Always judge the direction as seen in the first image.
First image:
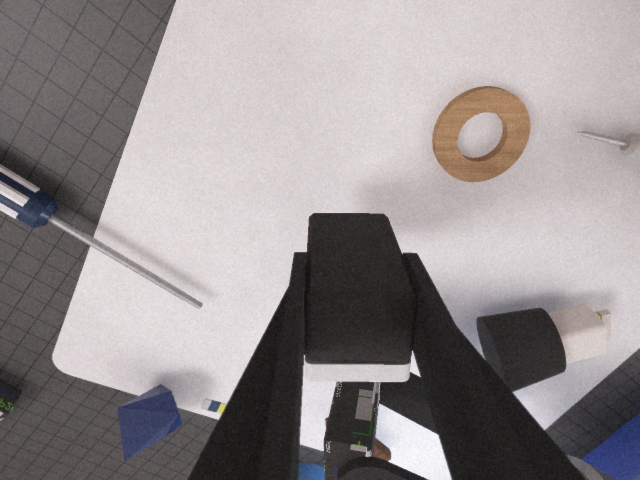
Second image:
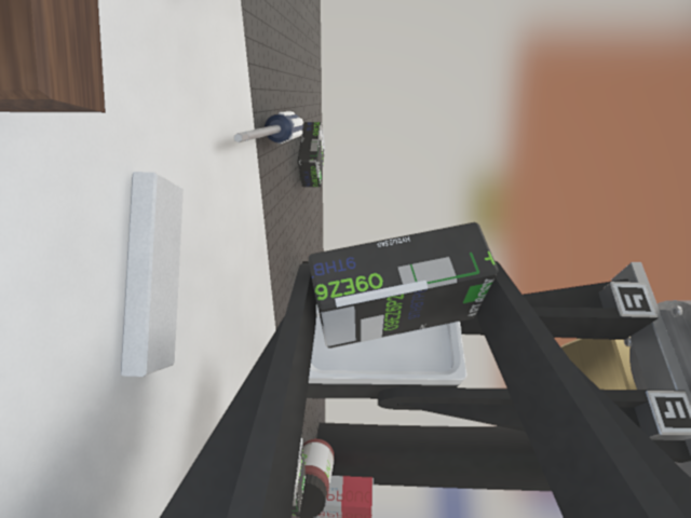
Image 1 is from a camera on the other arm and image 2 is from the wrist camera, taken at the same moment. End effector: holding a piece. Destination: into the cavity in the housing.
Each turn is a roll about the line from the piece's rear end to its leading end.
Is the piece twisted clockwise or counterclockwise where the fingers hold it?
clockwise
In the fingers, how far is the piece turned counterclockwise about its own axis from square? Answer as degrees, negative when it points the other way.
-12
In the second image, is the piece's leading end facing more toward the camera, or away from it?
away
